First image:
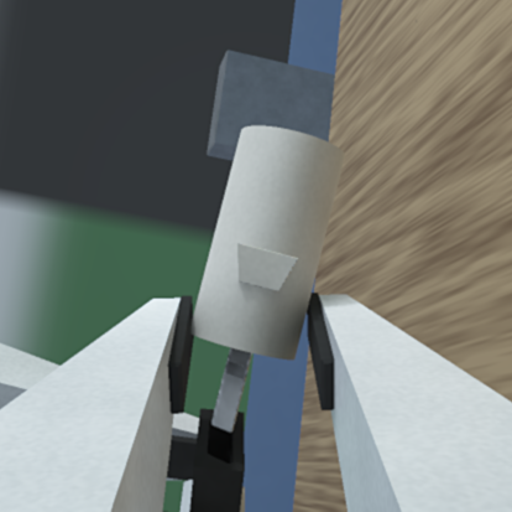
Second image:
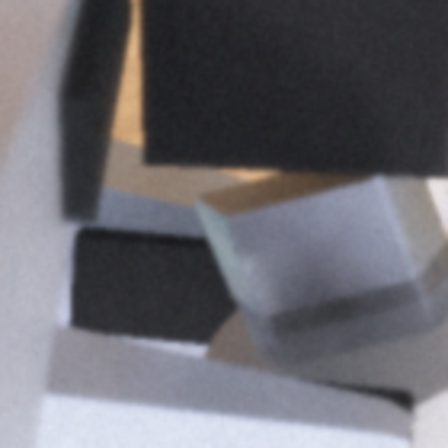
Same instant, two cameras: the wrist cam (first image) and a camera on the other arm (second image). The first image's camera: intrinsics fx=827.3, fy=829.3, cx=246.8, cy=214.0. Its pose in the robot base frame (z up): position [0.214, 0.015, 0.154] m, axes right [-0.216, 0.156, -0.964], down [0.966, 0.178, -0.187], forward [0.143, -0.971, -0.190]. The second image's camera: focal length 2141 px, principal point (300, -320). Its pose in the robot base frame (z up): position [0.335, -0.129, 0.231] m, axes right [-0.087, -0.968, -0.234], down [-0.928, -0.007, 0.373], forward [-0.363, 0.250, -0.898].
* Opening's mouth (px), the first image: (220, 437)
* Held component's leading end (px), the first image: (222, 421)
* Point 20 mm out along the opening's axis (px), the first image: (234, 309)
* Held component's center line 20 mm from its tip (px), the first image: (256, 289)
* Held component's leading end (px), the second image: (300, 183)
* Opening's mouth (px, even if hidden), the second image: (301, 144)
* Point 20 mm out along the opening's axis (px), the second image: (302, 440)
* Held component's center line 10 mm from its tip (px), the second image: (352, 313)
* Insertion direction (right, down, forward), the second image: [0.00, -0.97, -0.26]
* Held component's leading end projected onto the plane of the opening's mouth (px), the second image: (300, 143)
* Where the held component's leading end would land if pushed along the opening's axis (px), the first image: (220, 437)

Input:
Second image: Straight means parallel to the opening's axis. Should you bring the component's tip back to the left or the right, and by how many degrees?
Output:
The right, 18.2°

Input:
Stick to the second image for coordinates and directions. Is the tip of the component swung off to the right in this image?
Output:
No.

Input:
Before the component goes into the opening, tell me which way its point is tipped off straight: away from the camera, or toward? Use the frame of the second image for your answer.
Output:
Toward

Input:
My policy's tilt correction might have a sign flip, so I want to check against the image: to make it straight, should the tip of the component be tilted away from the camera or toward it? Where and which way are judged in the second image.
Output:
The tip should be tilted away from the camera.

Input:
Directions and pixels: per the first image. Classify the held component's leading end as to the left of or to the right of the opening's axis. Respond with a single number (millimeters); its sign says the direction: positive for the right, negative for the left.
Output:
0

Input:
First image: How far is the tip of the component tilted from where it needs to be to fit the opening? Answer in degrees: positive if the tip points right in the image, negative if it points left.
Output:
-8.5°
